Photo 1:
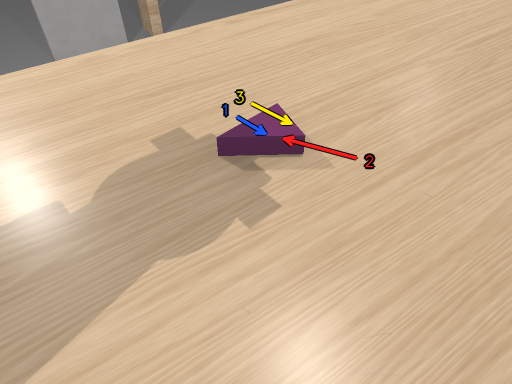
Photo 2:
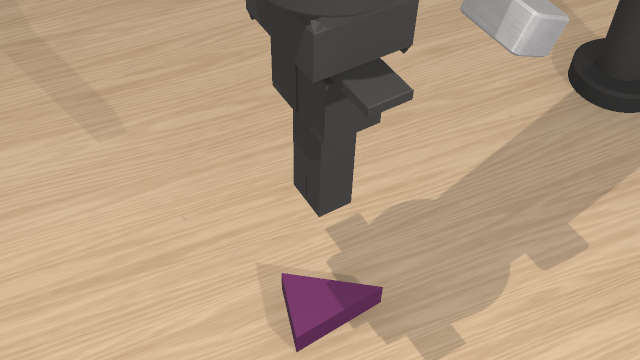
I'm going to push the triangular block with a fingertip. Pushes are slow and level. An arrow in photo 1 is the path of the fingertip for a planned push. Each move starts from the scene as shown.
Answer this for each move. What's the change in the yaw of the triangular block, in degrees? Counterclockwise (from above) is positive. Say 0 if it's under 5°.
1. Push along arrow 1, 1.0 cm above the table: 0
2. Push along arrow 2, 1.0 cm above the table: 0
